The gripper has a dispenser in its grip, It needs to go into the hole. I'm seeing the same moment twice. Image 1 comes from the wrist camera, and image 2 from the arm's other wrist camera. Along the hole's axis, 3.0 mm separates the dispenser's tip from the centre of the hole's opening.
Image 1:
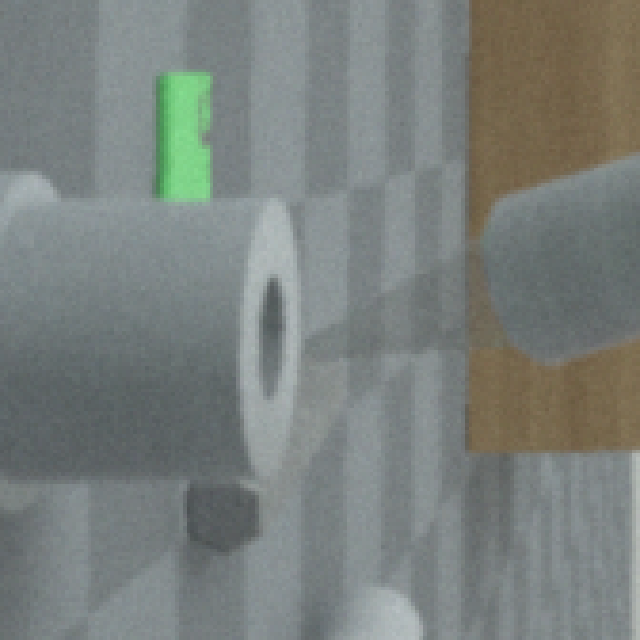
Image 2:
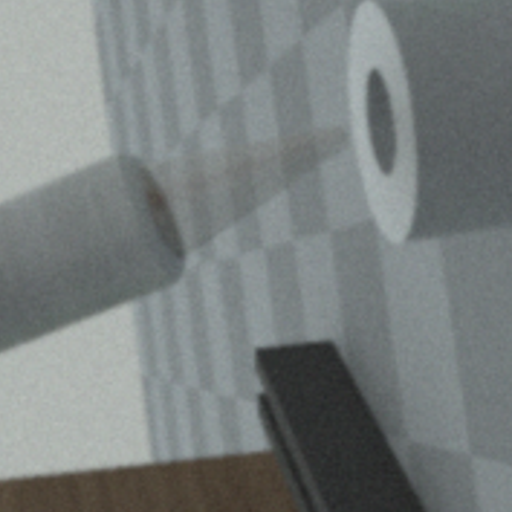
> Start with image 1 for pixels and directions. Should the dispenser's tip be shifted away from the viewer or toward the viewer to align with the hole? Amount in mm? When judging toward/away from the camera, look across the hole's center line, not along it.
Away, 0.7 mm

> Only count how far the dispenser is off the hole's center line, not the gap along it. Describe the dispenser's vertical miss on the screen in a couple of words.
Too far down

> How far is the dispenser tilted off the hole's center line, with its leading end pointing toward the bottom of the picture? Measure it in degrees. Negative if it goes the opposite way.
15

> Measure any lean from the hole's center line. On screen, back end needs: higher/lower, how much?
Lower, 15°

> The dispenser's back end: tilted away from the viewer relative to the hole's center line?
No
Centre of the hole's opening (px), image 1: [271, 338]
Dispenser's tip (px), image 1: [310, 349]
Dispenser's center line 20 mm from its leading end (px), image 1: [555, 272]
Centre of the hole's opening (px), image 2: [380, 121]
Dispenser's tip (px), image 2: [347, 134]
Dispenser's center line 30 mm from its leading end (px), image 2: [24, 267]
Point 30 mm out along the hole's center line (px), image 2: [22, 164]
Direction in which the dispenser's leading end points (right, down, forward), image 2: [0.86, -0.39, -0.32]
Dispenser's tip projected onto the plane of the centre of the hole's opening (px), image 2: [383, 130]
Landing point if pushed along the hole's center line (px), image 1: [269, 349]

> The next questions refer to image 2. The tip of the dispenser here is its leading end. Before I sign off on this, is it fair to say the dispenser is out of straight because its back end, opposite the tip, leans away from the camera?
Yes

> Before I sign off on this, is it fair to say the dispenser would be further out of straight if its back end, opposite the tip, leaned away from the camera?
Yes
